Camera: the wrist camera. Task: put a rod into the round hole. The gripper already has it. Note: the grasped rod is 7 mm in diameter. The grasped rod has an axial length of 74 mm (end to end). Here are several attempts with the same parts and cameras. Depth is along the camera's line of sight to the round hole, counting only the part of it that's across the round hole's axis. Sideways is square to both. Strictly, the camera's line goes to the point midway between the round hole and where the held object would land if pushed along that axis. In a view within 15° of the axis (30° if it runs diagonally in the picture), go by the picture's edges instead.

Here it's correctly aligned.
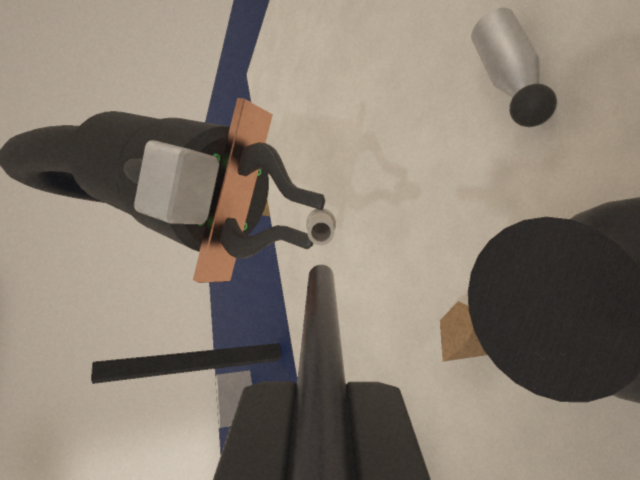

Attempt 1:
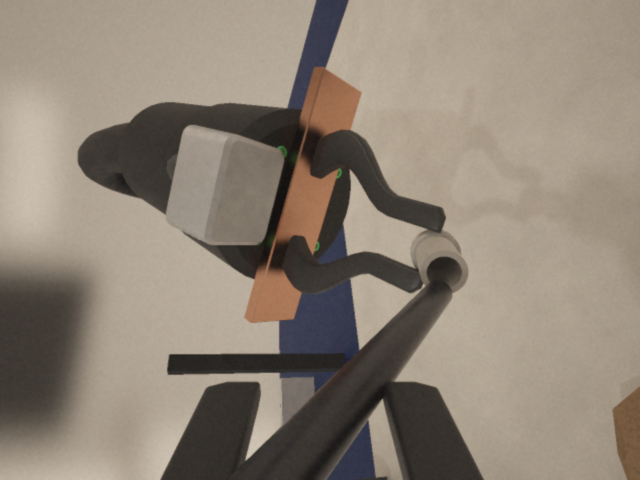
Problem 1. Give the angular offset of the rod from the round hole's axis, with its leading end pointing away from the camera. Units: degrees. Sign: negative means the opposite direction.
10

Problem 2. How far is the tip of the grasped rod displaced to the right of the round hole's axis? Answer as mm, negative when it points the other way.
-3
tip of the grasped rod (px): (438, 293)
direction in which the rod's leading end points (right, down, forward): [0.51, -0.14, 0.85]

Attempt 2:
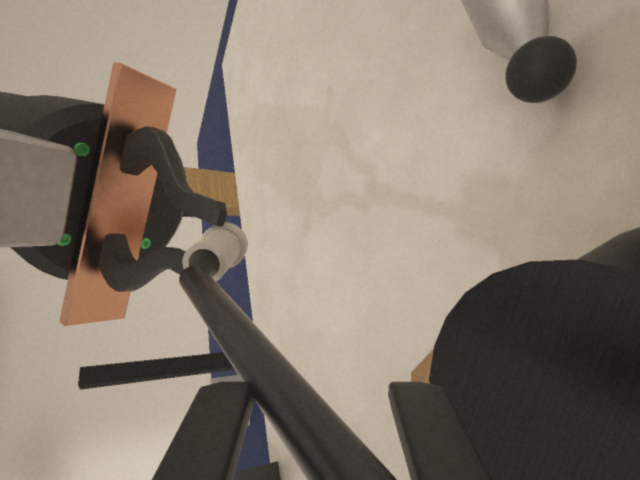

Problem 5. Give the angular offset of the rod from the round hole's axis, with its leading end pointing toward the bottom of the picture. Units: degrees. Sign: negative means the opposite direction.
-2

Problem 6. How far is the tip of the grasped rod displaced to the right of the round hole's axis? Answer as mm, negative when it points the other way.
0
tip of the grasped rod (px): (193, 278)
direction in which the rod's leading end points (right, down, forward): [-0.53, -0.22, 0.82]

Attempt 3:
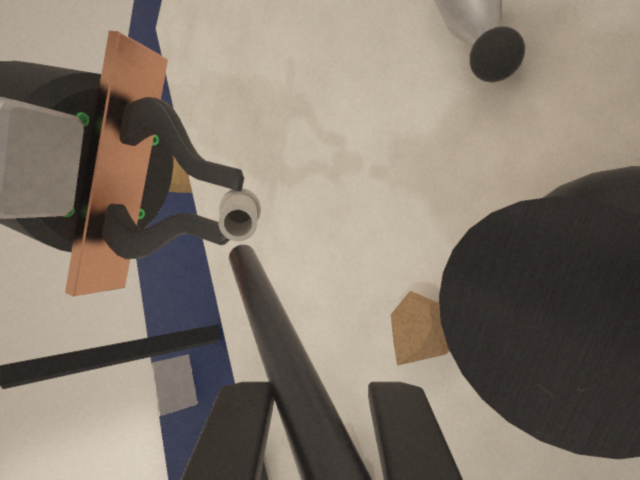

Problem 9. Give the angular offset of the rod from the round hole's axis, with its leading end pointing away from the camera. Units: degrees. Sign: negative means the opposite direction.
-2

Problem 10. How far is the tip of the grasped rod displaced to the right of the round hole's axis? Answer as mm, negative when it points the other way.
2
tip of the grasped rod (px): (242, 256)
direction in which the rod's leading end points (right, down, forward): [-0.34, -0.34, 0.88]
